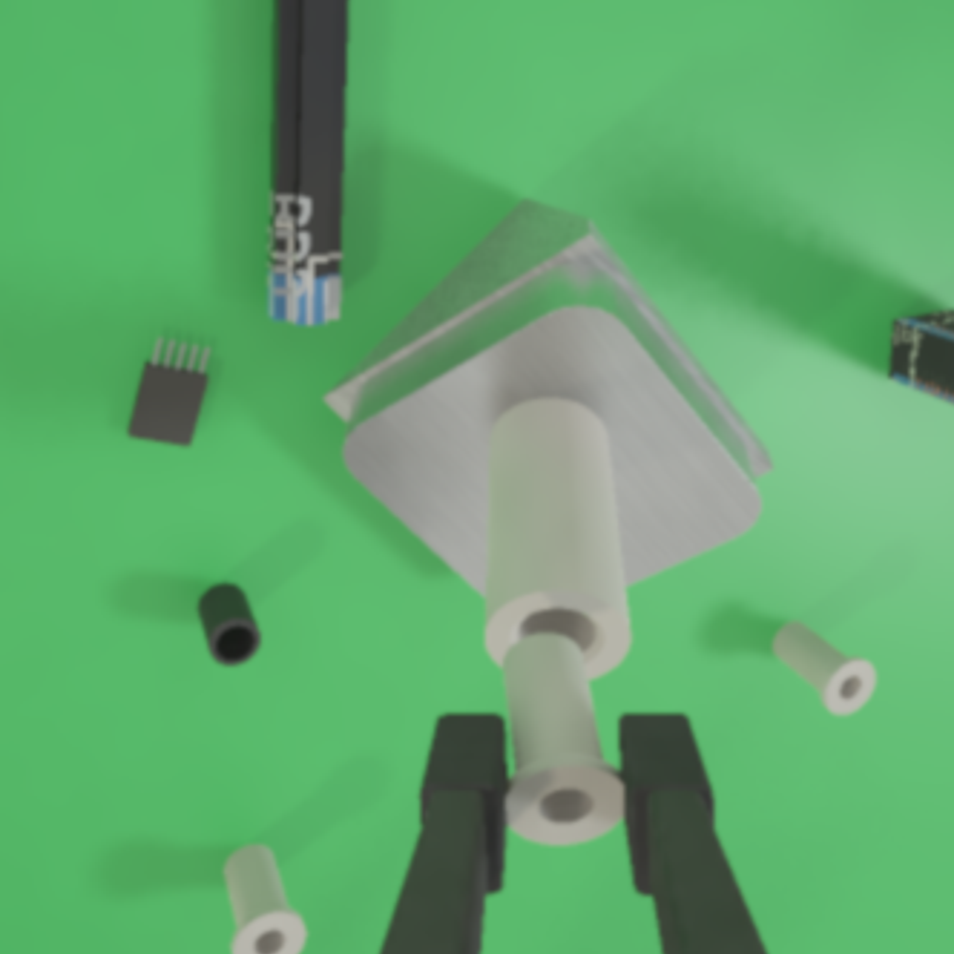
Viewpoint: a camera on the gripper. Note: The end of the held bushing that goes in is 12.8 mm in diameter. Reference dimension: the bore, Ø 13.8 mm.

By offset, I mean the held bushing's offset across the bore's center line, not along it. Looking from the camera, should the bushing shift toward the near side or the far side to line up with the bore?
Far side
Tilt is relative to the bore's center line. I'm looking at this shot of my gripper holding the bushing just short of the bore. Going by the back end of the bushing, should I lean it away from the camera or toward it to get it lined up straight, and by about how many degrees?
Away from the camera, 4.6°
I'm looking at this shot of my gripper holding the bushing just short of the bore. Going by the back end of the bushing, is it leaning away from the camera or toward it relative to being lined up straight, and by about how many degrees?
Toward the camera, 4.6°
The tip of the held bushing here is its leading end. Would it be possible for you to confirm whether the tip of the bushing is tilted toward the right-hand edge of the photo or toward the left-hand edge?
It is tilted toward the left-hand edge.
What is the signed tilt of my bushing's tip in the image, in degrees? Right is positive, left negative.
-5.8°
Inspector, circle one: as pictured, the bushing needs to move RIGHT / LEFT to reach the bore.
Right
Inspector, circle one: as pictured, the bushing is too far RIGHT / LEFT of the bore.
Left
